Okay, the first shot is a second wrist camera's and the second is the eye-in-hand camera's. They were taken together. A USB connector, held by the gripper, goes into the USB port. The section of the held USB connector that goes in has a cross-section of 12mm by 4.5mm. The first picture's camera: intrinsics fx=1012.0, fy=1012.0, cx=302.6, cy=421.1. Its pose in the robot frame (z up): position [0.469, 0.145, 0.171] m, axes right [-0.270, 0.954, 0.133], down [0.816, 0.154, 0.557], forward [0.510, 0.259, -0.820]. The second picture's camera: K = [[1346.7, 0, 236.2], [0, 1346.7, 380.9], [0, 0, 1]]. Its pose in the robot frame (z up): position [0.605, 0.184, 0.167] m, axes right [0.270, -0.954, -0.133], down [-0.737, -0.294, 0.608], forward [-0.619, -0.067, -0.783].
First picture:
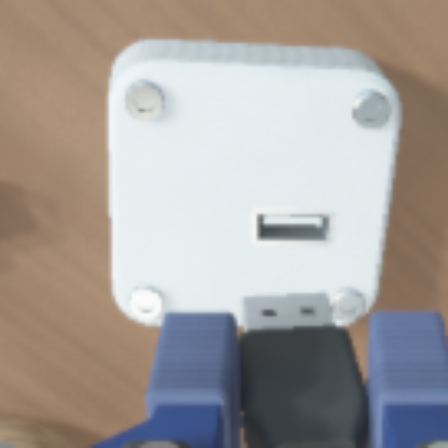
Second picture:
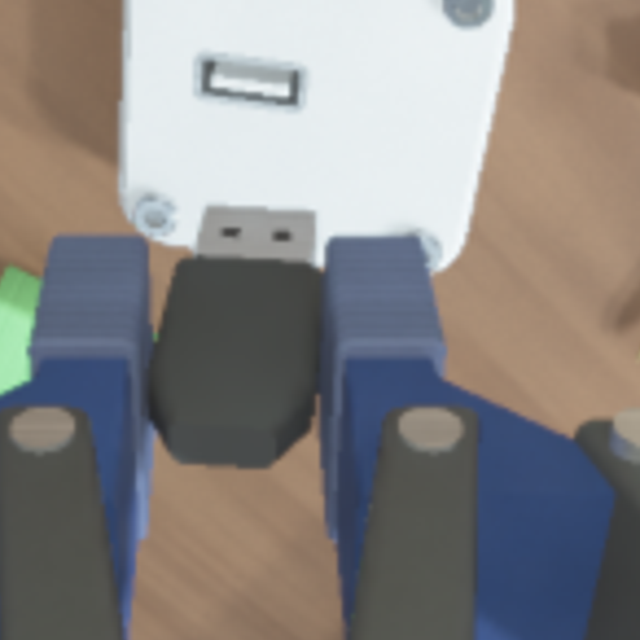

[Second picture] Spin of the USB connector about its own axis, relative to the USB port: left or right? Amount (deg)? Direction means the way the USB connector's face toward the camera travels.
5° left
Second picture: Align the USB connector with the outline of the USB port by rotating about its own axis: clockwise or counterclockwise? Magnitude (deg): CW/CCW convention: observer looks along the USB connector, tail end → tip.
5° clockwise
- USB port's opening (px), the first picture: (293,227)
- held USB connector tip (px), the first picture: (284,307)
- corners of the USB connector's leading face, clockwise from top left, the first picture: (241,295), (326,291), (326,319), (242,324)
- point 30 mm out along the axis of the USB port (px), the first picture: (319,311)
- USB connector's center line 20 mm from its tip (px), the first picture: (299,382)
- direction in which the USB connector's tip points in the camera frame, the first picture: [-0.11, -0.56, 0.82]
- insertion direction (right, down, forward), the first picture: [-0.13, -0.56, 0.82]
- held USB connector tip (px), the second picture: (261,224)
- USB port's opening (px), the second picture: (250,82)
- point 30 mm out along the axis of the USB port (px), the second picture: (214,205)
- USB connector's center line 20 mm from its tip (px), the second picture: (241,334)
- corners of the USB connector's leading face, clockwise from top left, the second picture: (204,202), (319,208), (317,245), (205,239)
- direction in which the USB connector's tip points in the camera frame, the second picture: [0.11, -0.61, 0.78]
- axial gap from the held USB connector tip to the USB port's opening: 30.8 mm
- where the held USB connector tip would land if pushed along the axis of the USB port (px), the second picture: (290,95)
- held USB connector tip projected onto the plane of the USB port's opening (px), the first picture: (262,221)
